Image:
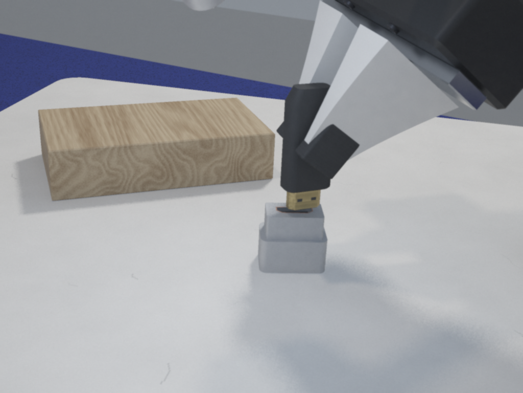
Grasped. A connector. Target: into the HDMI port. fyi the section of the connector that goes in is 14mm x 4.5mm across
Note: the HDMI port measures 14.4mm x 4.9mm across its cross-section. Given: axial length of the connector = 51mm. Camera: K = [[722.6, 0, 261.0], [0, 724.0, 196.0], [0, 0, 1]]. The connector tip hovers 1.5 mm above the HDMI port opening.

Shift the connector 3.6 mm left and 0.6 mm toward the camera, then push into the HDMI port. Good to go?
Not yet. Twist the connector 18 degrees clockwise, as seen from its back end. Then make that move, and slide it straight in.
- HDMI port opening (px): (294, 210)
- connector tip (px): (303, 206)
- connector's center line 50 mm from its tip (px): (312, 87)
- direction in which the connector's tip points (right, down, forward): [-0.04, 0.91, 0.41]
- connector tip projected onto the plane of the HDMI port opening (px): (303, 210)
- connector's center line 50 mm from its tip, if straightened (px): (312, 87)
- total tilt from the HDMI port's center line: 1 degree
